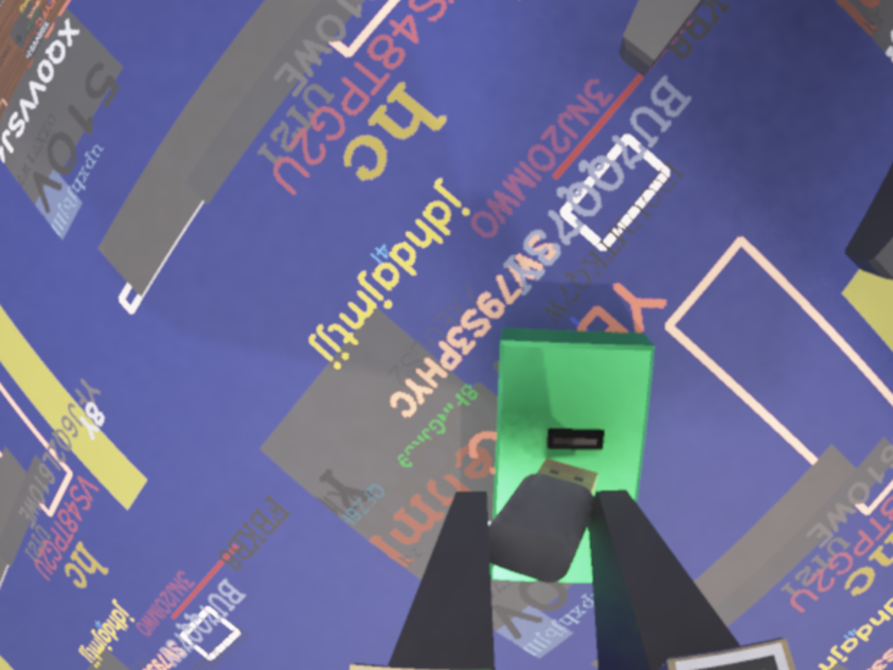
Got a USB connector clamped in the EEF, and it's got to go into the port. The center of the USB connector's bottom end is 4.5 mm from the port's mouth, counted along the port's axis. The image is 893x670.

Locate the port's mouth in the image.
(575, 439)

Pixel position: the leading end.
(570, 473)

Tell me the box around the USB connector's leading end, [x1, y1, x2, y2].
[541, 457, 599, 489]

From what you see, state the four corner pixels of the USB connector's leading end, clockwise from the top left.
(545, 457), (599, 472), (594, 489), (541, 474)

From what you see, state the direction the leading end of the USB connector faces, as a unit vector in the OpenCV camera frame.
[0.36, -0.06, 0.93]

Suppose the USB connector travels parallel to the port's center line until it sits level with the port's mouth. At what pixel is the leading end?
(568, 464)

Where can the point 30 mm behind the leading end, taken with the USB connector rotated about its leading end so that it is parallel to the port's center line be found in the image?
(579, 548)

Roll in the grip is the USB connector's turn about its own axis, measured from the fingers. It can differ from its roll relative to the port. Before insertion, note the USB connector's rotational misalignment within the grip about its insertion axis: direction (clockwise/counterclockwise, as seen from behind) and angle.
Clockwise, 8°

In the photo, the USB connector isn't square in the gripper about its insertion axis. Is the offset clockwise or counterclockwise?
Clockwise

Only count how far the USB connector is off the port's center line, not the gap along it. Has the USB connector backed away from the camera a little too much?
Yes

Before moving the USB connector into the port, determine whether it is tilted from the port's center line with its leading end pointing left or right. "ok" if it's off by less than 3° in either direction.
right

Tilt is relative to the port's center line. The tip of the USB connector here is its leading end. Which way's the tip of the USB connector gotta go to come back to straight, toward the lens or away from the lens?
Toward

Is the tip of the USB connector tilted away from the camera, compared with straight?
Yes

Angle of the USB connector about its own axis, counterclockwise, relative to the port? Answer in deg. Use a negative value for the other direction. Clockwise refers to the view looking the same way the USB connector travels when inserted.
-8
